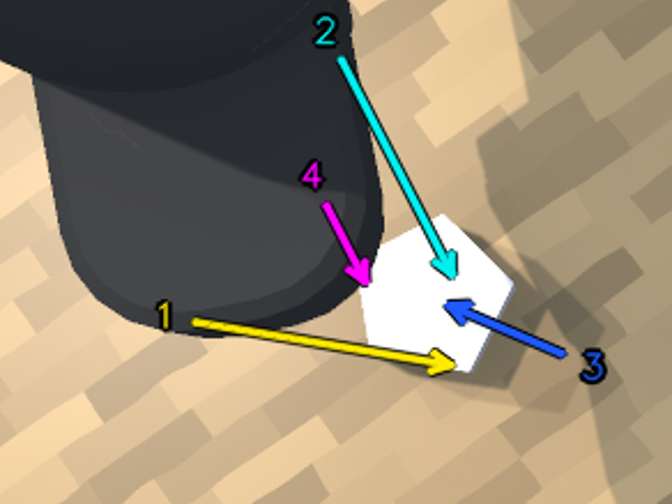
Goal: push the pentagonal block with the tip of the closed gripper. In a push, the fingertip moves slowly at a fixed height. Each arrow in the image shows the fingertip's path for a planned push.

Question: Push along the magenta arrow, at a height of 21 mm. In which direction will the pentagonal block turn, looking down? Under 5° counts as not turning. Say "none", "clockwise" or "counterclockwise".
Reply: counterclockwise
